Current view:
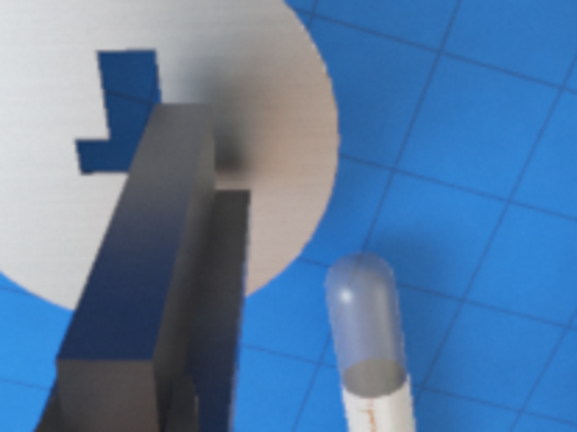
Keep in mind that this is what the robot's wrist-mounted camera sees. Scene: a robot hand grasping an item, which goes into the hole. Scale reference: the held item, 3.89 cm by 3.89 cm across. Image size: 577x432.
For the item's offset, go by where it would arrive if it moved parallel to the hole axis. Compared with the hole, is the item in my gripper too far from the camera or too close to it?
It's too far from the camera.
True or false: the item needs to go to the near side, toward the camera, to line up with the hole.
True
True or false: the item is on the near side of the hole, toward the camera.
False
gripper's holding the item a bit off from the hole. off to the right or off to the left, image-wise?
to the right
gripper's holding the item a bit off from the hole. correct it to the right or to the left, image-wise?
to the left
